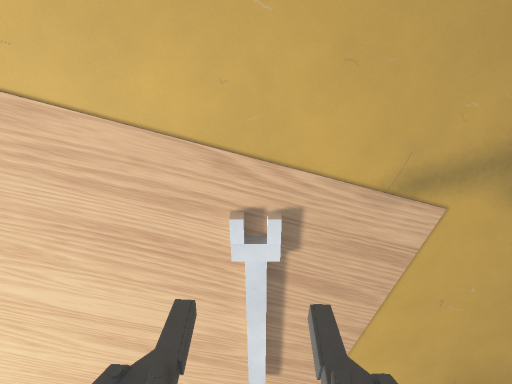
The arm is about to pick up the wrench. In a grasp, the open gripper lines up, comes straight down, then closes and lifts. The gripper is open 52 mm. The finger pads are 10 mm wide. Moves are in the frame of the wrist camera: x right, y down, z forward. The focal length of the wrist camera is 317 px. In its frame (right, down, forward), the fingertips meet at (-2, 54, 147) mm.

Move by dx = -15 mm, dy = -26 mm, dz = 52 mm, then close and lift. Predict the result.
A finger hits the wrench on the way in.

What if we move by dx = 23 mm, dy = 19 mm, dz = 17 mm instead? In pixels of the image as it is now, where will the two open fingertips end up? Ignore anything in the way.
(246, 332) and (347, 335)

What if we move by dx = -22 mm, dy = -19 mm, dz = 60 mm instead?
(179, 244) and (259, 247)

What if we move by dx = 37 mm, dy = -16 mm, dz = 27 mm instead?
(272, 260) and (367, 264)

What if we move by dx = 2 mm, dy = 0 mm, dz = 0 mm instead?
(200, 307) and (312, 311)
